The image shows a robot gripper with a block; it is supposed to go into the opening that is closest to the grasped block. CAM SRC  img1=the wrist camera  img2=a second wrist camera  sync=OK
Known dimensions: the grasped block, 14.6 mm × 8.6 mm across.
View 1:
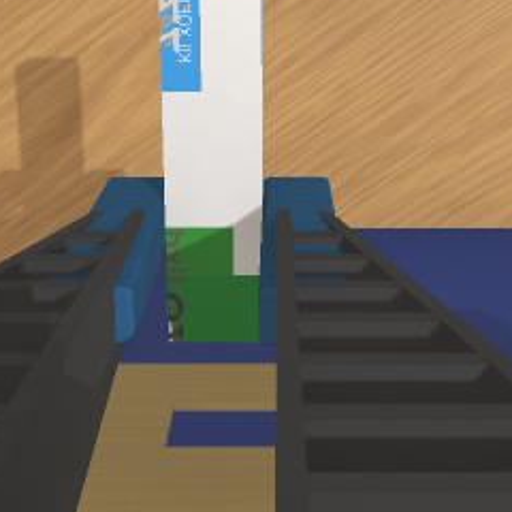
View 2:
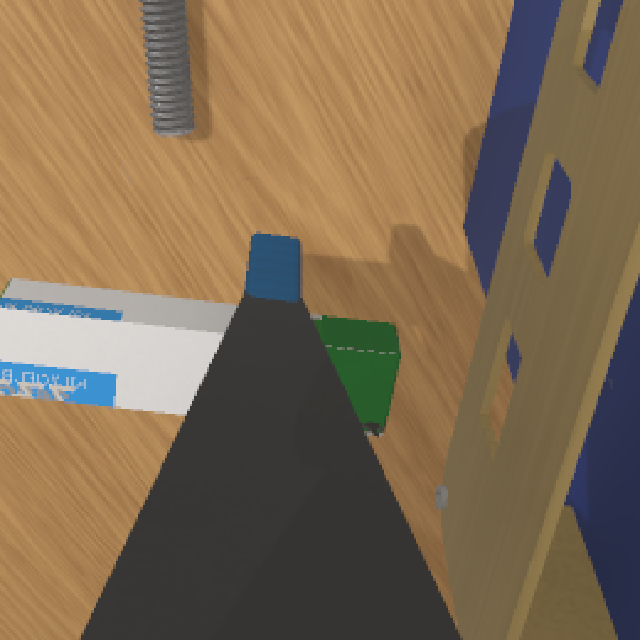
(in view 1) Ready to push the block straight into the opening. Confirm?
Yes. It's lined up and straight, so guide it straight in.
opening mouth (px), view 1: [225, 423]
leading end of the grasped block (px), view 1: [217, 330]
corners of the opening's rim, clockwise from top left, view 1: [173, 402], [281, 402], [281, 446], [164, 446]
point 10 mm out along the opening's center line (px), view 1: [224, 367]
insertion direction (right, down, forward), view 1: [0.00, 0.98, 0.21]
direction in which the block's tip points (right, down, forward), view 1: [0.00, 0.98, 0.21]
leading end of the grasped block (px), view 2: [390, 380]
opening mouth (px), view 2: [499, 387]
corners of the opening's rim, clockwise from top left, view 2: [506, 314], [521, 358], [492, 462], [480, 413]
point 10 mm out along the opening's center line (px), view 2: [434, 380]
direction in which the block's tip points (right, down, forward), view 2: [0.99, 0.12, 0.08]
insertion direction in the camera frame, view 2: [0.99, 0.12, 0.08]
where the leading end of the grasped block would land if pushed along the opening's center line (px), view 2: [497, 392]
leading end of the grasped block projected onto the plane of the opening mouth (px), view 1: [219, 423]
